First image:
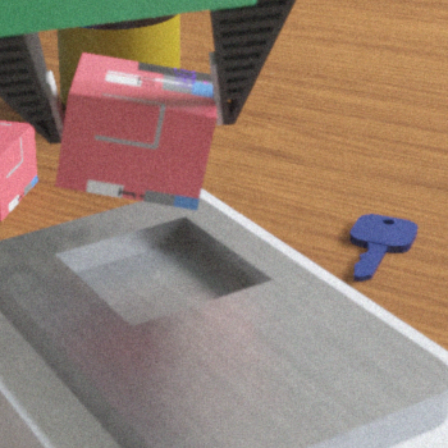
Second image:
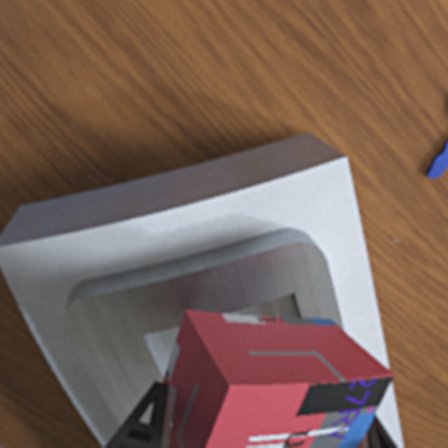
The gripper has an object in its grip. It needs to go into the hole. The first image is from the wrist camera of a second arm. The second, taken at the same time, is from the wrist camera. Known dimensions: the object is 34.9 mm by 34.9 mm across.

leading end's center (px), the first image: (129, 172)
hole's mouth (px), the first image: (160, 266)
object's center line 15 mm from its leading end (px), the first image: (139, 117)
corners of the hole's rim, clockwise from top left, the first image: (55, 254), (185, 216), (273, 279), (132, 326)
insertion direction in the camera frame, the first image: [0.05, 0.88, 0.48]
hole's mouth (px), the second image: (240, 369)
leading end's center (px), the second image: (240, 378)
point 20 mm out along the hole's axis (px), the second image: (256, 419)
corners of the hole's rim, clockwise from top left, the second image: (142, 335), (294, 292), (324, 391), (192, 431)
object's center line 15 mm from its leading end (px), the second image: (269, 420)
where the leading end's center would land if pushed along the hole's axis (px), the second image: (224, 328)
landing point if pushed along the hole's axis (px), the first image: (131, 241)
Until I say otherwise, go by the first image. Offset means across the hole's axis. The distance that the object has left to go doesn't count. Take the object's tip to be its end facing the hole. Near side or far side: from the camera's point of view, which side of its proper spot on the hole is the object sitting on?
Far side
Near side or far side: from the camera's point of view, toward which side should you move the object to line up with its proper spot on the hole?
Near side
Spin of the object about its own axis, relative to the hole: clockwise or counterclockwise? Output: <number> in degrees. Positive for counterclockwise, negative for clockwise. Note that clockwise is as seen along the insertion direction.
-33
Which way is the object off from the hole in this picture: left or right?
left
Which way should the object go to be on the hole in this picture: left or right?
right
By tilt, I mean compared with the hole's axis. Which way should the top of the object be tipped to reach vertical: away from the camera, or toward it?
toward
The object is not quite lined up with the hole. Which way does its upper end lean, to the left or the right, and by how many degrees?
To the right, 11°
